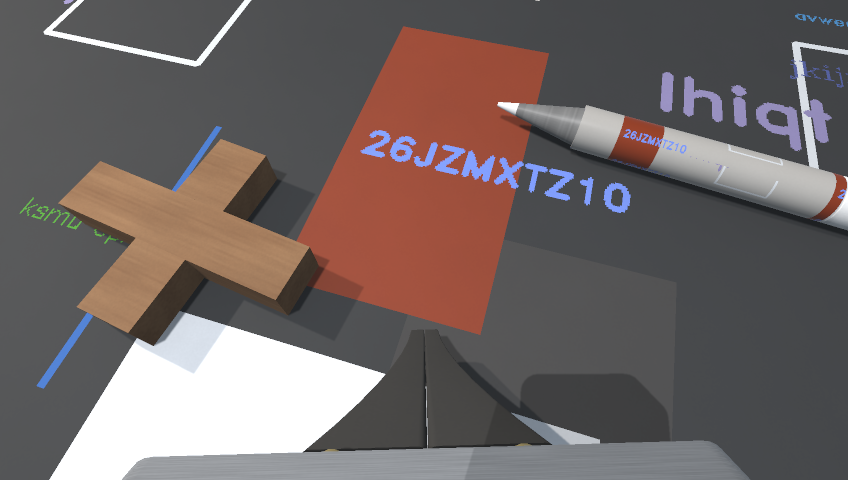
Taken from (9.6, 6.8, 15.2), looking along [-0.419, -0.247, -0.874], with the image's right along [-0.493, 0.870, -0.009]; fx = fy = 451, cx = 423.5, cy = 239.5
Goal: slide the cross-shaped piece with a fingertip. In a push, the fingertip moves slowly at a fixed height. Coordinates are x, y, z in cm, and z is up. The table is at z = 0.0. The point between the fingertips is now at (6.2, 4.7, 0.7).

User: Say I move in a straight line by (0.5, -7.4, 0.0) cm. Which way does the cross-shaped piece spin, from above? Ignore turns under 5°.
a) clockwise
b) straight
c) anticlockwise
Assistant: b

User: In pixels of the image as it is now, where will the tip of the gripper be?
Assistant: (240, 260)

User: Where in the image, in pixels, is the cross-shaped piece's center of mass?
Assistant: (189, 234)

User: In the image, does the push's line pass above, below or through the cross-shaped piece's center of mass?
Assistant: Through it

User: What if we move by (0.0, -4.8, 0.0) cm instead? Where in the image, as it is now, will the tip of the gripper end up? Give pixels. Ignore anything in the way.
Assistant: (306, 282)

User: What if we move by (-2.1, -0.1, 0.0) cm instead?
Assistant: (453, 295)
